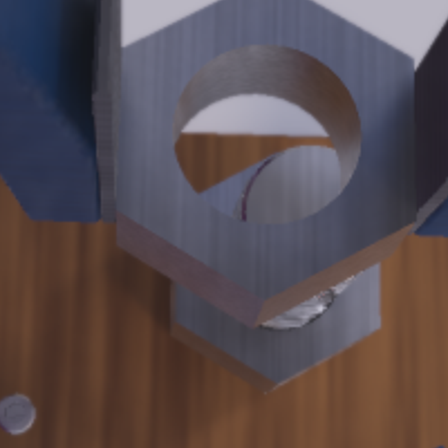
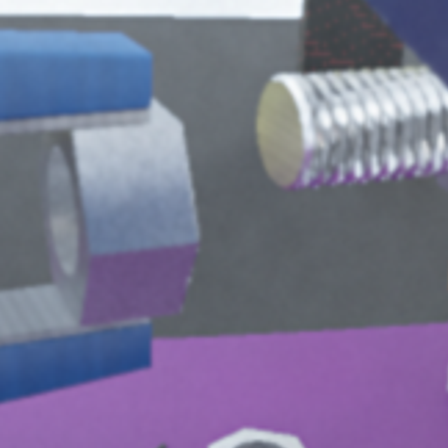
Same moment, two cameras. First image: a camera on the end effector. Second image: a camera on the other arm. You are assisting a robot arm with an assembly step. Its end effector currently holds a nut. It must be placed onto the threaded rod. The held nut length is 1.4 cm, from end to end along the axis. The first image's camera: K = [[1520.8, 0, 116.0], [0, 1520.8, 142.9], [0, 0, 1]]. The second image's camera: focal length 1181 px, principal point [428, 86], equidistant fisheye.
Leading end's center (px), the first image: [254, 175]
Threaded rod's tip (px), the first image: [314, 214]
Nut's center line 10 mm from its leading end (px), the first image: [263, 144]
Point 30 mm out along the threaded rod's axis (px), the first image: [363, 143]
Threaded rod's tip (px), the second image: [280, 132]
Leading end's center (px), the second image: [163, 200]
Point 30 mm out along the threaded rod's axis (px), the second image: [64, 148]
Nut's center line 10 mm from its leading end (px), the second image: [89, 208]
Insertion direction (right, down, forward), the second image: [0.84, -0.05, 0.55]
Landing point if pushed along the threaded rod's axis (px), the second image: [276, 189]
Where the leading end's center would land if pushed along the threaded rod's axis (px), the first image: [238, 211]
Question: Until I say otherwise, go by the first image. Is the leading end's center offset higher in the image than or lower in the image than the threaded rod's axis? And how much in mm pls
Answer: Higher, 0.3 mm
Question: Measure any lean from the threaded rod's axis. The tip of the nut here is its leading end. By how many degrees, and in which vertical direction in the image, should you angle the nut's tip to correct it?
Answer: 3° up
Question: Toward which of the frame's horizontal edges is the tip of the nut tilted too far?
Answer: Toward the bottom edge
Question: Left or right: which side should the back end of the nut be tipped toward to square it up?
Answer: Right
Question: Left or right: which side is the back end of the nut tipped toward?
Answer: Left
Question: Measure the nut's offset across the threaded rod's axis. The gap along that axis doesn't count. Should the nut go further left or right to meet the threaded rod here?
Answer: right
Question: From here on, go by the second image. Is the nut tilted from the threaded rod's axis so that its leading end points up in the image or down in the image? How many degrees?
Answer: Up, 1°
